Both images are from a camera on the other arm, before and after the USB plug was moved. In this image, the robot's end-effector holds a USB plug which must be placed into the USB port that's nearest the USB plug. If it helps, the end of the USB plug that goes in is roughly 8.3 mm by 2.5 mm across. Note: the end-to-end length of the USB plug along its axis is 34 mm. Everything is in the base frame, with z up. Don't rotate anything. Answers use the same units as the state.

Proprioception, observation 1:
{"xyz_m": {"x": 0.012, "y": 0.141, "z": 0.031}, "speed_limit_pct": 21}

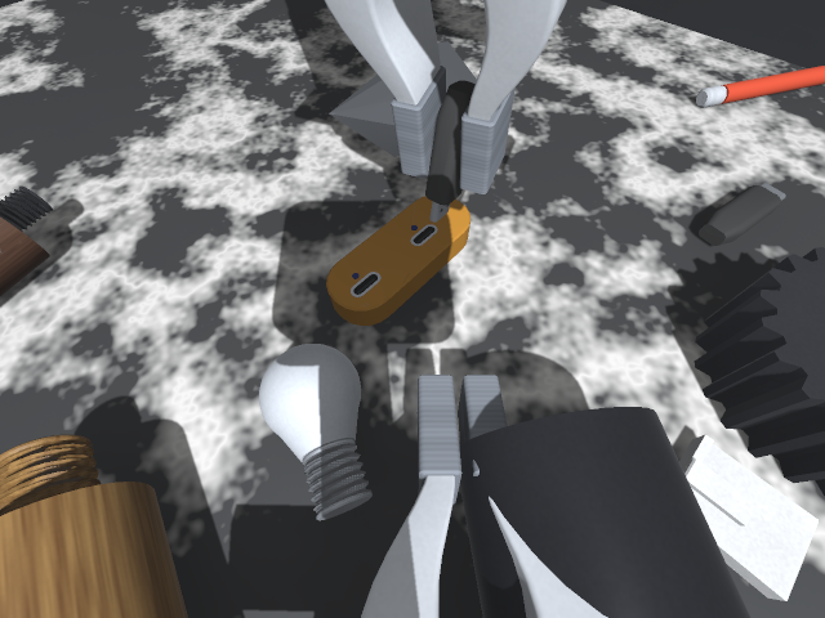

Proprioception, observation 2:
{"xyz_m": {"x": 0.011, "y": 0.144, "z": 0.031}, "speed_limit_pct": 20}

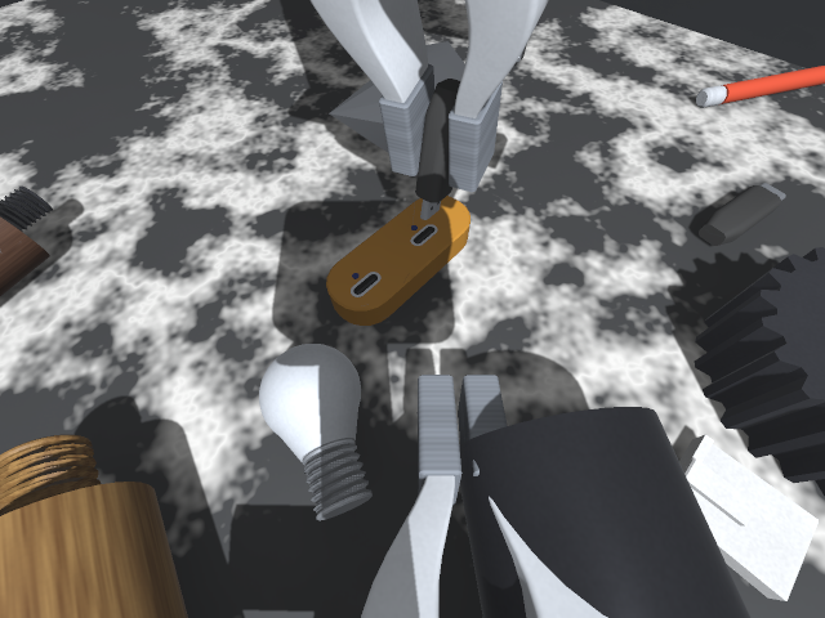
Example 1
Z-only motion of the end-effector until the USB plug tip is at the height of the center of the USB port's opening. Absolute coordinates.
{"x": 0.011, "y": 0.144, "z": 0.024}
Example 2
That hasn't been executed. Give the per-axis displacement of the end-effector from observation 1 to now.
{"x": -0.001, "y": 0.003, "z": 0.000}
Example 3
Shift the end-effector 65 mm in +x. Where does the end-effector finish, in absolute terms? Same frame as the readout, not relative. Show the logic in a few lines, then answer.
Now at {"x": 0.011, "y": 0.144, "z": 0.031}
Move by {"x": 0.065, "y": 0.000, "z": 0.000}
x: 0.011 + 0.065 = 0.076
y: 0.144 + 0.000 = 0.144
z: 0.031 + 0.000 = 0.031
Answer: {"x": 0.076, "y": 0.144, "z": 0.031}
